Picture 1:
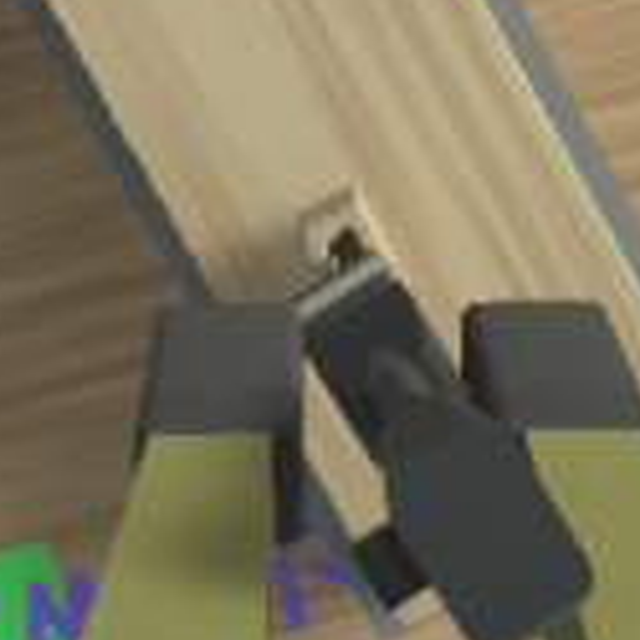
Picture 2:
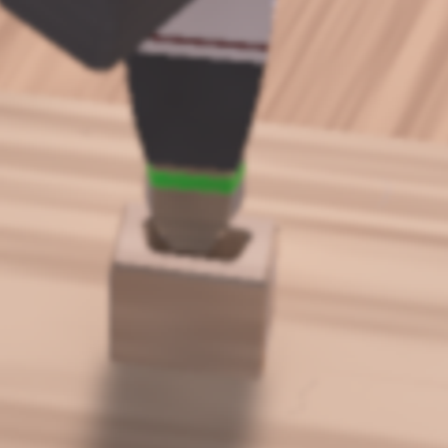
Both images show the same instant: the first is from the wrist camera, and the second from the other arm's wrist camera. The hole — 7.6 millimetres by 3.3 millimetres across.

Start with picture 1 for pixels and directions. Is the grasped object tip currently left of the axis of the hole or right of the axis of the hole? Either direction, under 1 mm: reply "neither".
left
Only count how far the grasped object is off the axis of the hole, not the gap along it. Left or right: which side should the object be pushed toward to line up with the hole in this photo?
right
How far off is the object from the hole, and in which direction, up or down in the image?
1.1 mm down
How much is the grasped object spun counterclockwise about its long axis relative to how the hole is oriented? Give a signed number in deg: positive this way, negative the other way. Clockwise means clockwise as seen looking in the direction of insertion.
3
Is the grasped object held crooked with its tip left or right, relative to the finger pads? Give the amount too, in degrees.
5° left
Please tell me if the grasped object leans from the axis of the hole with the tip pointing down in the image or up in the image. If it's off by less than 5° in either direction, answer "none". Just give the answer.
none
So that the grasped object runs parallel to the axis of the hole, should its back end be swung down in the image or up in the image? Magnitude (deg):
3° down
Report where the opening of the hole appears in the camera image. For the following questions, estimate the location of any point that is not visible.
(355, 268)
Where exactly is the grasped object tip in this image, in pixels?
(334, 284)
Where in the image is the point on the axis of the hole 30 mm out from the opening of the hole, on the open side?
(371, 366)
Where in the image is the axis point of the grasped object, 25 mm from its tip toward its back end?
(373, 348)
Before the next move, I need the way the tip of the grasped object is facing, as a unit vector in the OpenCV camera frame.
[-0.09, 0.00, 1.00]
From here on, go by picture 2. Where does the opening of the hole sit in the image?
(195, 240)
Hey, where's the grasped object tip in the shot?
(190, 245)
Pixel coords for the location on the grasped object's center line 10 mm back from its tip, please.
(196, 126)
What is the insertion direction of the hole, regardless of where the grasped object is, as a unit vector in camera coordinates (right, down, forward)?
[-0.03, 0.73, 0.68]
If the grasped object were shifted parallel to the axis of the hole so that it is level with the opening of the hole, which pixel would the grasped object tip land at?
(189, 263)
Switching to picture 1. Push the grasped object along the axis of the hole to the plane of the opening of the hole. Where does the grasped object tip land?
(333, 279)
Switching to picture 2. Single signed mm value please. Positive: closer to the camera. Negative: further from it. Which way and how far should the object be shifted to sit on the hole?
-2.3
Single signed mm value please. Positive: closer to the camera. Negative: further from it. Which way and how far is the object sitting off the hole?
2.3
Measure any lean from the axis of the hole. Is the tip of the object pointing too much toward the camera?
Yes
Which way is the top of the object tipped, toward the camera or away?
away
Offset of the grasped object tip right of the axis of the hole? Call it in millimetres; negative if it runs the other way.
-0.3
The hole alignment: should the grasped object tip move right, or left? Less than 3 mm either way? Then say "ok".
ok
